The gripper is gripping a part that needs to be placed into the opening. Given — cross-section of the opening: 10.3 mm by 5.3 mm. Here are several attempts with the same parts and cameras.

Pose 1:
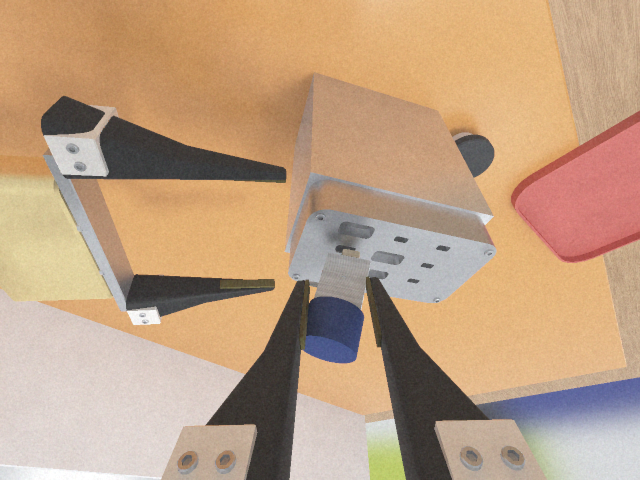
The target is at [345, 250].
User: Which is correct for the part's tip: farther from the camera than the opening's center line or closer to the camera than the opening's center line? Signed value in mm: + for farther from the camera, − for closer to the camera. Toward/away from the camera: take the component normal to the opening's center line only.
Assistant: -1
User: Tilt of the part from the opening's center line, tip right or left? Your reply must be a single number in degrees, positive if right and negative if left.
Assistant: 15
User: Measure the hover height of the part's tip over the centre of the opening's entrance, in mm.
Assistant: 3

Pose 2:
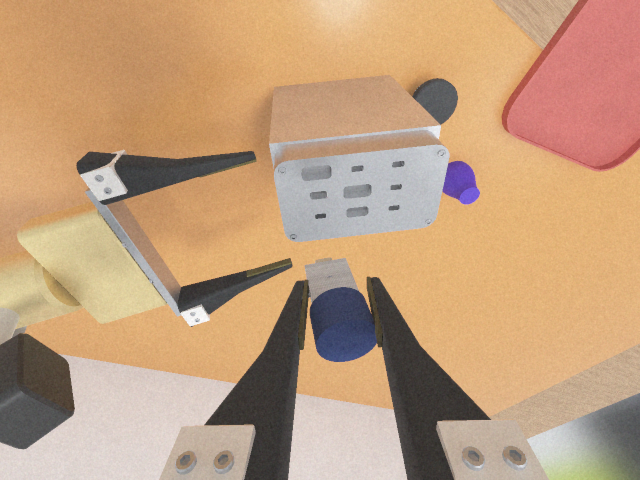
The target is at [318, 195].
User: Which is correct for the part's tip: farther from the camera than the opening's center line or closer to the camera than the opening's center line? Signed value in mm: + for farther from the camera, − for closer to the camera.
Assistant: 11
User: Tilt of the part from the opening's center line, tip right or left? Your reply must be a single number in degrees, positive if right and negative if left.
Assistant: -6
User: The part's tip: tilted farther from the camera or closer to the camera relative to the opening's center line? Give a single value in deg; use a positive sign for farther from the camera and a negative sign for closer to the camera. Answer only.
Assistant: 7
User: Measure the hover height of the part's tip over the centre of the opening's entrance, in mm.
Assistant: 47

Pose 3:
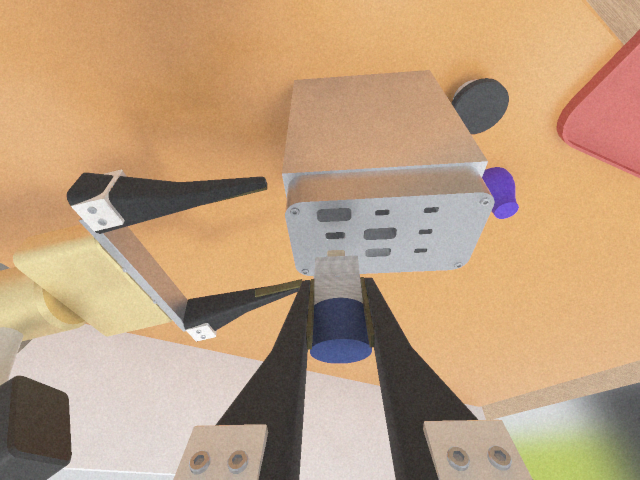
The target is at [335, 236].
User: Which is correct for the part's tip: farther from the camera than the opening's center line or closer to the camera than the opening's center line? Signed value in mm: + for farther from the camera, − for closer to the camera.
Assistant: 0
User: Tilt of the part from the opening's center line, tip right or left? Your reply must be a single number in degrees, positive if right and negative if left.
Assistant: 0
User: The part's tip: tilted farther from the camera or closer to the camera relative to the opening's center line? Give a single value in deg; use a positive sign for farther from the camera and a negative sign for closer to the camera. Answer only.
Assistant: 0
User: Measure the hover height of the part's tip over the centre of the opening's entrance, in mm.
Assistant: 12

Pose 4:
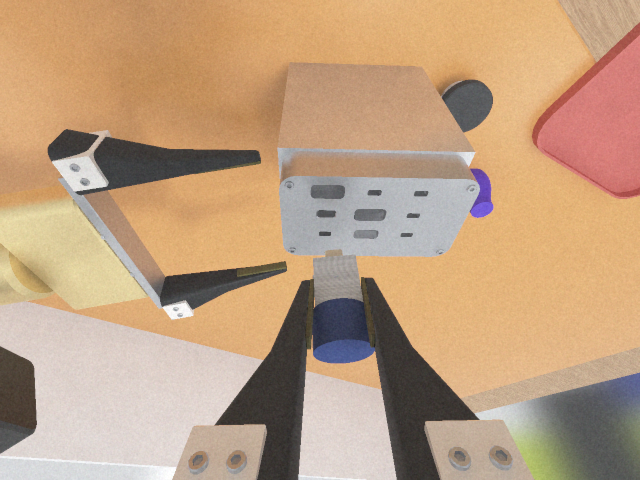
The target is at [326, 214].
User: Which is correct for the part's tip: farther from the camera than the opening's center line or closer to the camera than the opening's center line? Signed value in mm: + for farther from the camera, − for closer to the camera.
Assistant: 6
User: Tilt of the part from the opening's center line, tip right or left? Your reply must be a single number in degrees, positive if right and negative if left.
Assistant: -2
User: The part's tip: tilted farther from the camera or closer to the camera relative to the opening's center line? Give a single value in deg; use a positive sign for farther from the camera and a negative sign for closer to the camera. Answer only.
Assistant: -1
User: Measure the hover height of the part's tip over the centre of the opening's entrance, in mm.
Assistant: 22

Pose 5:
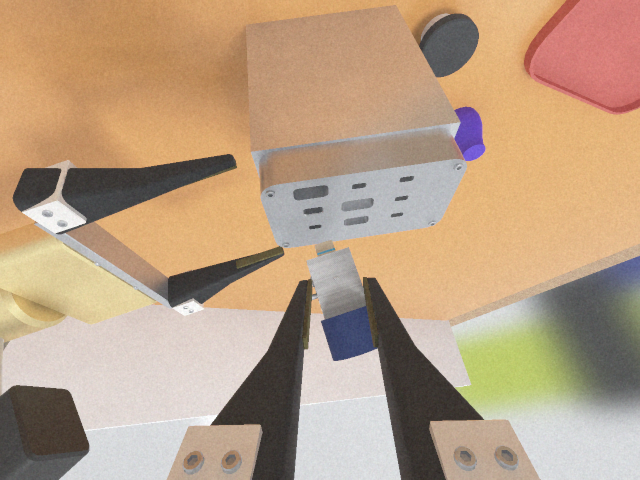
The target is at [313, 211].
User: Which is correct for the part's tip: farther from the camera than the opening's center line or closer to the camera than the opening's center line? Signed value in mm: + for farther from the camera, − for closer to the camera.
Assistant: -4
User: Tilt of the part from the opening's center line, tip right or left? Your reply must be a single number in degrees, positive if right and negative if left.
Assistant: -9
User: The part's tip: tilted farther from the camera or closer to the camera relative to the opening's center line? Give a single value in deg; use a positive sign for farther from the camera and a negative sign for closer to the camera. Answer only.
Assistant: -17
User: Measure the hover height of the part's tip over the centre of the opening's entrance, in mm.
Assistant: 23

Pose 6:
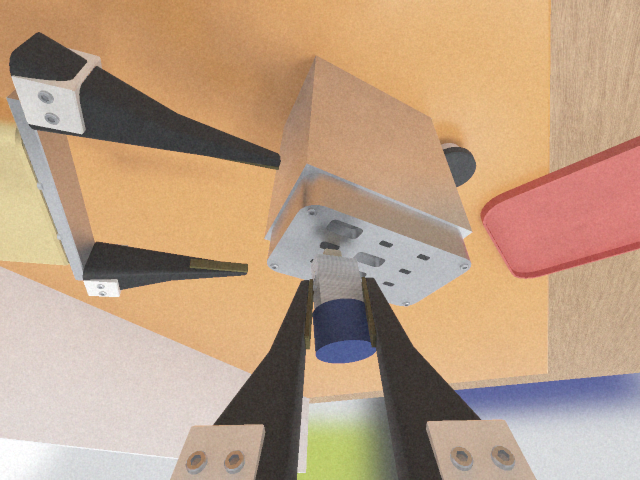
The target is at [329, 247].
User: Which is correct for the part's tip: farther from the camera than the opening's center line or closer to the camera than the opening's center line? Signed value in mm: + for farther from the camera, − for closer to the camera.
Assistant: 1
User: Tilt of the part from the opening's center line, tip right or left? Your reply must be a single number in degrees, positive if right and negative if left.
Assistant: -6
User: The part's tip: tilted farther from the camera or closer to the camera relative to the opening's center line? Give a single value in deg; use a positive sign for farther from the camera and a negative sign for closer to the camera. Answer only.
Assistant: 2
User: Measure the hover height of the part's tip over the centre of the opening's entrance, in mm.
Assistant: 2

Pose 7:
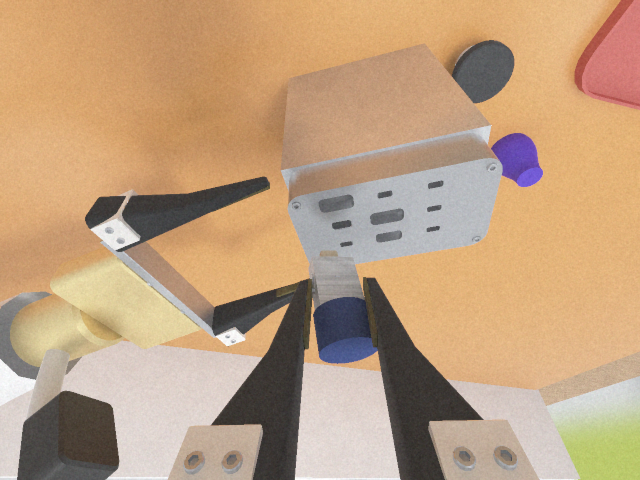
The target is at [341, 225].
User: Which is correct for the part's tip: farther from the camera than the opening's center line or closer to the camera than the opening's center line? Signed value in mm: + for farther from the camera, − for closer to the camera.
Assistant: 5
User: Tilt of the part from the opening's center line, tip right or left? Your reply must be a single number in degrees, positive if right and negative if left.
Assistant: -7
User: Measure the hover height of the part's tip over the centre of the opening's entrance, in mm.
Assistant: 14

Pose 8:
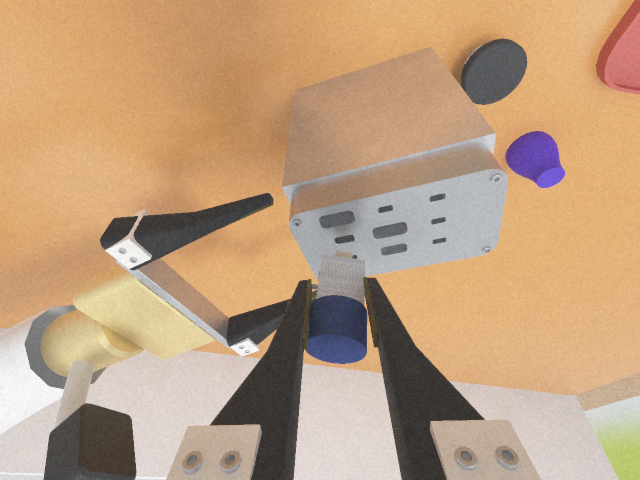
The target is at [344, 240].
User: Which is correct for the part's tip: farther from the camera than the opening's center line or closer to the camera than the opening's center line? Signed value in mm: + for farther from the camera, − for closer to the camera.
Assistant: 2
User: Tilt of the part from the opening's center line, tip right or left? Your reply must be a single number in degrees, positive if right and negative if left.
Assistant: 7
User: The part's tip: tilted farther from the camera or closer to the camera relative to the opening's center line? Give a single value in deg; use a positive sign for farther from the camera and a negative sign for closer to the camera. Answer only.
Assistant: 4
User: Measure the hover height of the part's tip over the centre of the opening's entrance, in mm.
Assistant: 8
